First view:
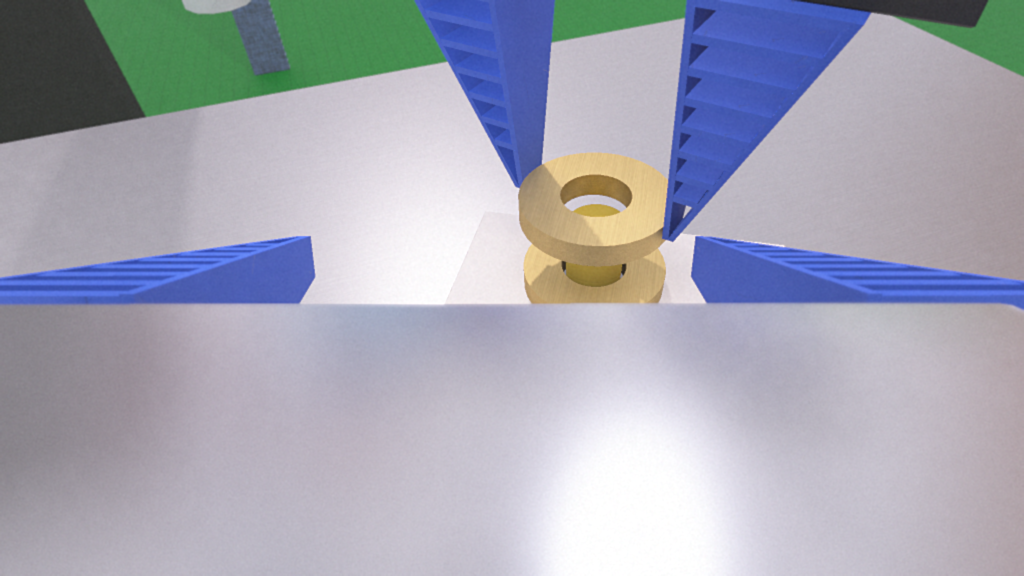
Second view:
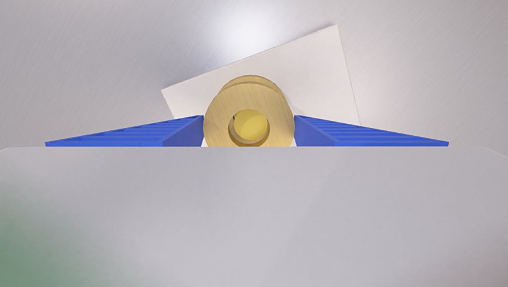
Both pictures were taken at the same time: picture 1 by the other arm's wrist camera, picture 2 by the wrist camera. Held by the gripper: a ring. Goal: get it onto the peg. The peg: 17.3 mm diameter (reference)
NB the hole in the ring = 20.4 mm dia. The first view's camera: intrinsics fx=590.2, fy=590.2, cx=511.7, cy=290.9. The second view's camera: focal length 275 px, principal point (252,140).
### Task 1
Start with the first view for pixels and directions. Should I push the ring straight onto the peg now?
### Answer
Yes. It's lined up and straight, so guide it straight on.
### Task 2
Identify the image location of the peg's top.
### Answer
(596,221)
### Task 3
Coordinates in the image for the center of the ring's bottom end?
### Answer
(594,215)
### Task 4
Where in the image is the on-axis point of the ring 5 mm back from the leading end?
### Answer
(595,201)
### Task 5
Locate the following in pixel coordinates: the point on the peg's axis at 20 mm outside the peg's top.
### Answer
(601,163)
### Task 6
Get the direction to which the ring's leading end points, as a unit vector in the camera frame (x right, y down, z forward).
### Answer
[0.04, 0.70, 0.71]
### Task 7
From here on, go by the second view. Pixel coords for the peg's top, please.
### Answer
(250,124)
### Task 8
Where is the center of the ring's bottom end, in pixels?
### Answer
(249,125)
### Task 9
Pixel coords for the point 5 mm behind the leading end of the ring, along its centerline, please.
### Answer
(249,128)
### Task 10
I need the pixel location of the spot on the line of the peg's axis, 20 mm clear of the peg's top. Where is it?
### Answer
(251,137)
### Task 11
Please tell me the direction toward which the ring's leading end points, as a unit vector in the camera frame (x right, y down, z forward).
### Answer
[-0.01, -0.35, 0.94]
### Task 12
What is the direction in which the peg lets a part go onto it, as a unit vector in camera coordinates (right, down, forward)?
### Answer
[-0.01, -0.35, 0.94]
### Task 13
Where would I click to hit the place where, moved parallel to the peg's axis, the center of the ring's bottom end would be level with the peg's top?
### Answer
(249,124)
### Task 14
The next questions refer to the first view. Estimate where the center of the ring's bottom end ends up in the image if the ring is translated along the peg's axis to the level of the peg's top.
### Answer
(594,220)
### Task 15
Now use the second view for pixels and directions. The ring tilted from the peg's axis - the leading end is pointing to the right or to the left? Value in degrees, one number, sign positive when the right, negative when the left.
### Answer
0
